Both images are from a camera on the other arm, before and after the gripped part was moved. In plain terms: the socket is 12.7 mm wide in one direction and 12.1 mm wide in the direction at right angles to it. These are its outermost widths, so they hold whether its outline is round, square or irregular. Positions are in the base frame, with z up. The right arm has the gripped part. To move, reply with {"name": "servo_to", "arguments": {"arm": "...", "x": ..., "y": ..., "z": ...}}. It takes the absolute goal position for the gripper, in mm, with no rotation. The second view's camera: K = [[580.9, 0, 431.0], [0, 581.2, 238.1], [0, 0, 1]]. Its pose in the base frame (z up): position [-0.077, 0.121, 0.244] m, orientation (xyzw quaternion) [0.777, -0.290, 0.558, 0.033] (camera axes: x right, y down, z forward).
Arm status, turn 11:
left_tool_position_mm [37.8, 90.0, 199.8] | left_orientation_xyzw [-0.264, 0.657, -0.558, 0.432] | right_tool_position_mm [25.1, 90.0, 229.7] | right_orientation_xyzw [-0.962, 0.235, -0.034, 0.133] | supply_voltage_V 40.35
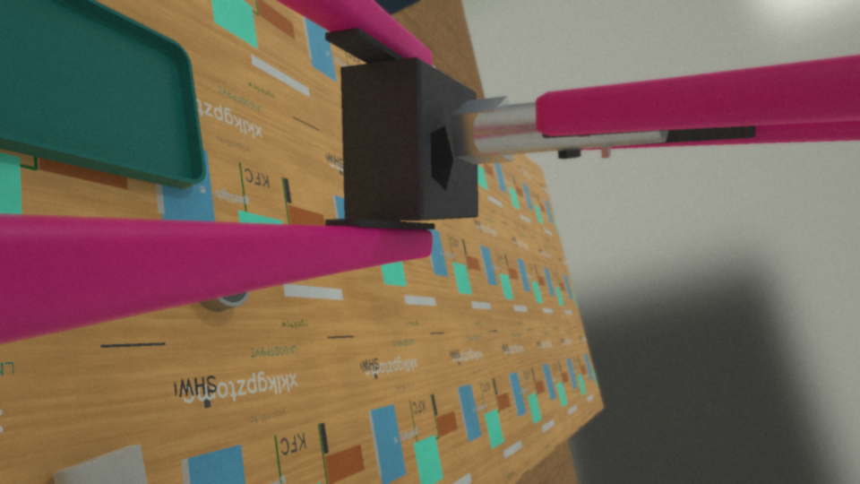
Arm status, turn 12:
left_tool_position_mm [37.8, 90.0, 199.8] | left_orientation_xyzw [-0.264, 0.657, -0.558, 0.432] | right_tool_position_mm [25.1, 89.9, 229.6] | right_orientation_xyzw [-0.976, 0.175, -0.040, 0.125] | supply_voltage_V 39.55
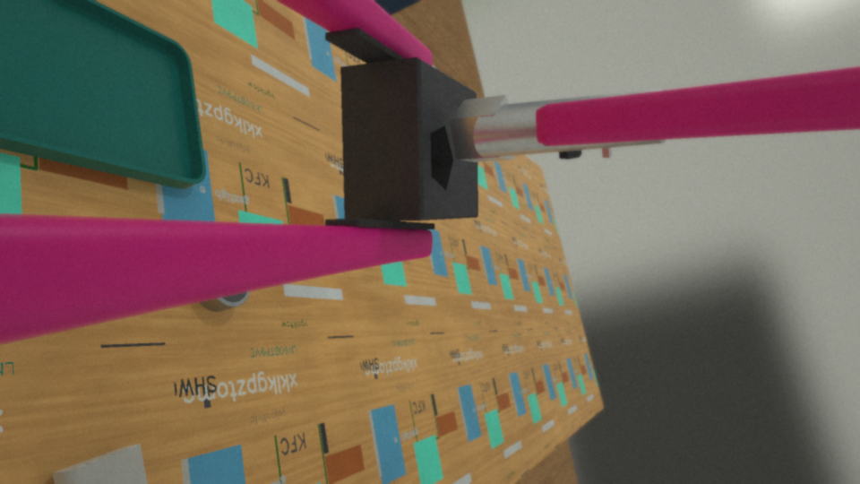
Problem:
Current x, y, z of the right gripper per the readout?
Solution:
[25.1, 89.9, 229.6]
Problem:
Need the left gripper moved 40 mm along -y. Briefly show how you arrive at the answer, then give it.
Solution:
Now at [37.8, 90.0, 199.8]
Move by [0.0, -40.0, 0.0]
x: 37.8 + 0.0 = 37.8
y: 90.0 - 40.0 = 50.0
z: 199.8 + 0.0 = 199.8
=> {"name": "servo_to", "arguments": {"arm": "left", "x": 37.8, "y": 50.0, "z": 199.8}}
